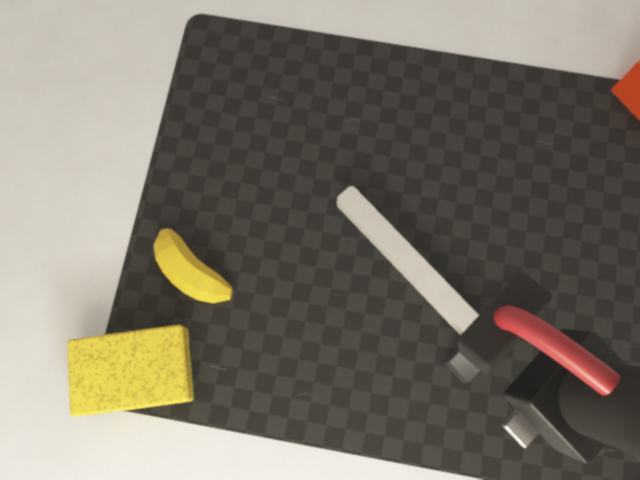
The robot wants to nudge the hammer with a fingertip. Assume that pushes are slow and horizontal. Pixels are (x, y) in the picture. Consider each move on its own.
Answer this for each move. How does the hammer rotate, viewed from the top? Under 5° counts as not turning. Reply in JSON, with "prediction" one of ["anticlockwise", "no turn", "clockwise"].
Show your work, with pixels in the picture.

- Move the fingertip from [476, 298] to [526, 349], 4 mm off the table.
Center of mass: [475, 334]
Looking along the push, its line passes 27 mm left of the center of mass.
Pushing on the left turns it clockwise.
Answer: {"prediction": "clockwise"}

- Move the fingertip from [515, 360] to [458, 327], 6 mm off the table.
Center of mass: [475, 334]
Looking along the push, its line passes 1 mm left of the center of mass.
That leaves almost no lever to turn it.
Answer: {"prediction": "no turn"}

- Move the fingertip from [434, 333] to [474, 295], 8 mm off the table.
Center of mass: [475, 334]
Looking along the push, its line passes 27 mm left of the center of mass.
Pushing on the left turns it clockwise.
Answer: {"prediction": "clockwise"}
